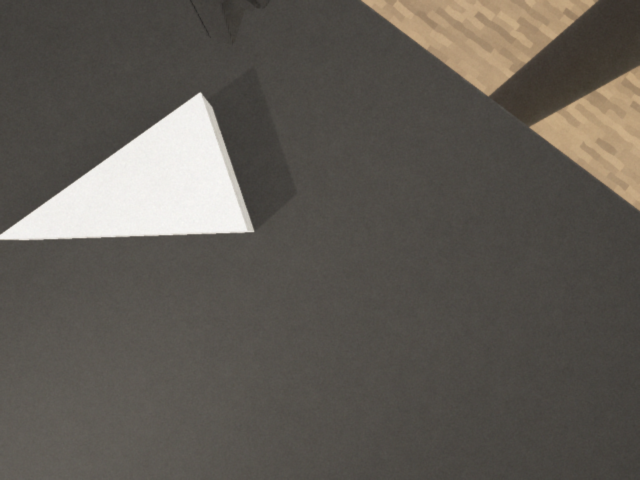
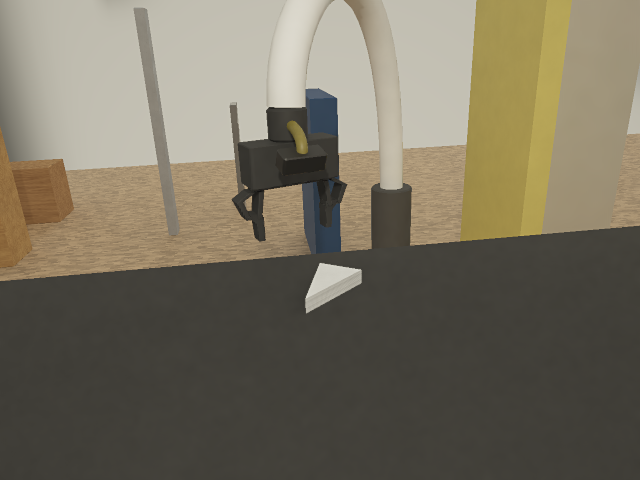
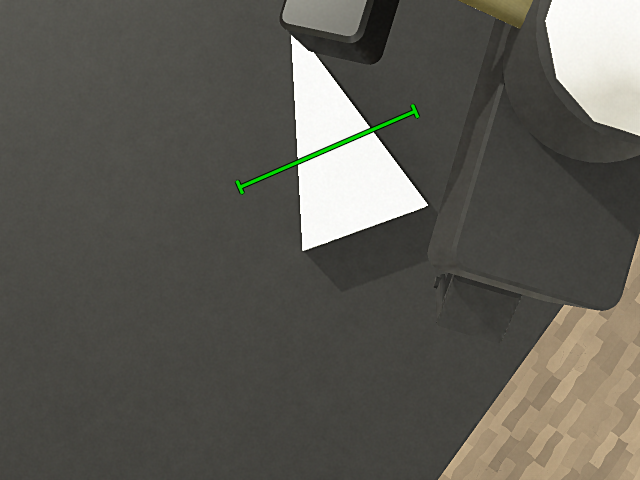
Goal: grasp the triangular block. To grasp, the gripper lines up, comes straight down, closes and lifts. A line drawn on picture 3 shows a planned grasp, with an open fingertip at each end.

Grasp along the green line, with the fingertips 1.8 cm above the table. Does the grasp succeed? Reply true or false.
true
